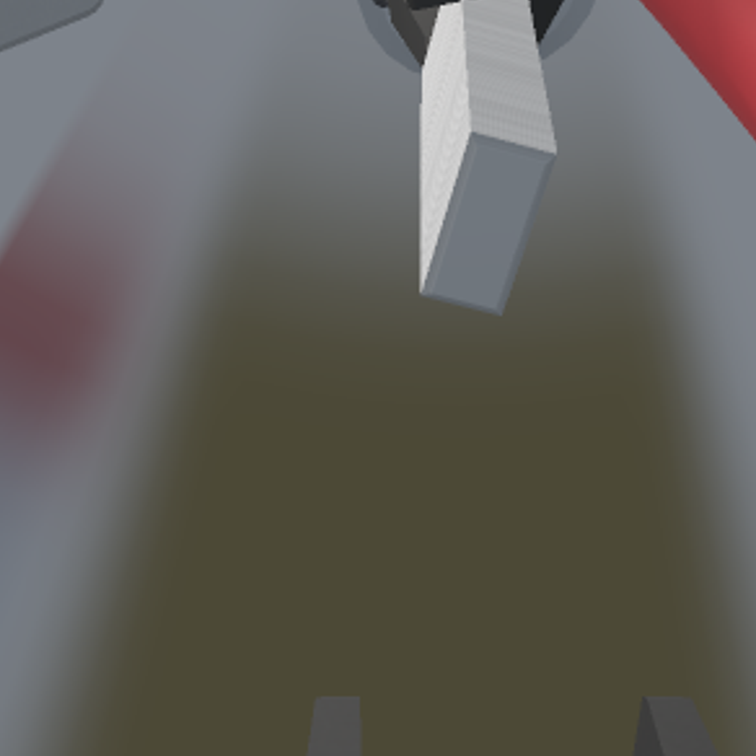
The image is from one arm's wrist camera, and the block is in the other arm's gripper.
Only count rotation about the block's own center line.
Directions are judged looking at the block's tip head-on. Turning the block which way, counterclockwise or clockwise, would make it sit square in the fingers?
Counterclockwise
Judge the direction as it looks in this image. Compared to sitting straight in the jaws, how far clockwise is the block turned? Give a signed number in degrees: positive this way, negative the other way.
26
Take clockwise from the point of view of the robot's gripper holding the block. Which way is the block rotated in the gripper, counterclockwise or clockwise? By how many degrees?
Counterclockwise, 26 deg
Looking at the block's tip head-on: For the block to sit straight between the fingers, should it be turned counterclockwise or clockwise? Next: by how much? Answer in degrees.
Counterclockwise, 26 deg
